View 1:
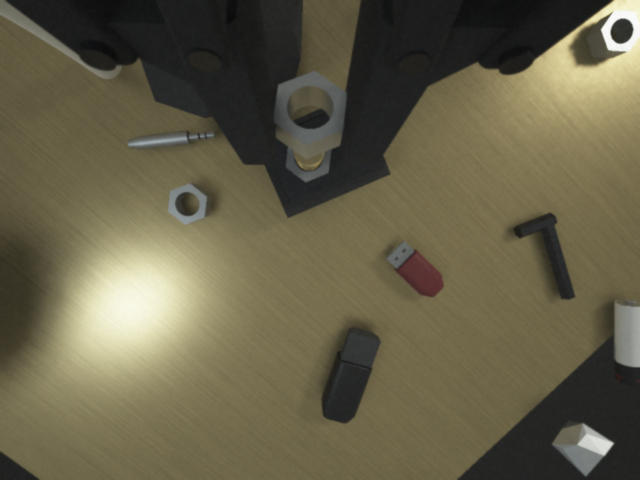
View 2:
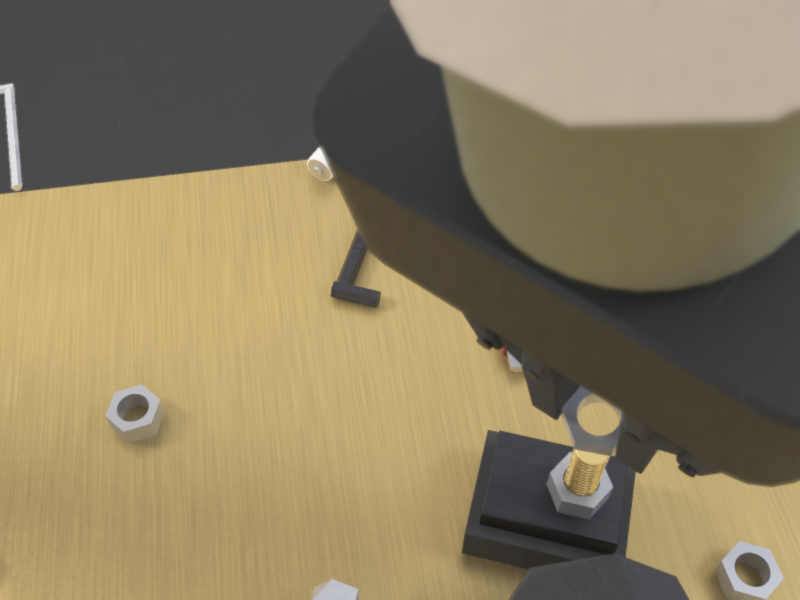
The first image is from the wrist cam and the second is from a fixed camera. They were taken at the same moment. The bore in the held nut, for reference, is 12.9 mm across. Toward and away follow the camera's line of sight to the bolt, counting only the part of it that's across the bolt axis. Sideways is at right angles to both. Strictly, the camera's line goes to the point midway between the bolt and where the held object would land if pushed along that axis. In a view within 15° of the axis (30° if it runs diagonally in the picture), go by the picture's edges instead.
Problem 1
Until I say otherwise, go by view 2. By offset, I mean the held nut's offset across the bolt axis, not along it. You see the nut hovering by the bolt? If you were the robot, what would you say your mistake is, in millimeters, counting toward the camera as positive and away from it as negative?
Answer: +5 mm
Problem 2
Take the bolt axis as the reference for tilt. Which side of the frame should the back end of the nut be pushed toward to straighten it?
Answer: Right
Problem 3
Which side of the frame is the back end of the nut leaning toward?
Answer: Left
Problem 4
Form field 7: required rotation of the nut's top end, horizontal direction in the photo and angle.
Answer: Right, 3°
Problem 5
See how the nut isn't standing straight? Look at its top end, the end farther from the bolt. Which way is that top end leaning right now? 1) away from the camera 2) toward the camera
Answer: 2
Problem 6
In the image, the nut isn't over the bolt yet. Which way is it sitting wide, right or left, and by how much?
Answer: Left, 1 mm
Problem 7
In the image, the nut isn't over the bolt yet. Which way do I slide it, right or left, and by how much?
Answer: Right, 1 mm
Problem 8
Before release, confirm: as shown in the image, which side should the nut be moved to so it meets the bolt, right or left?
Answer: Right
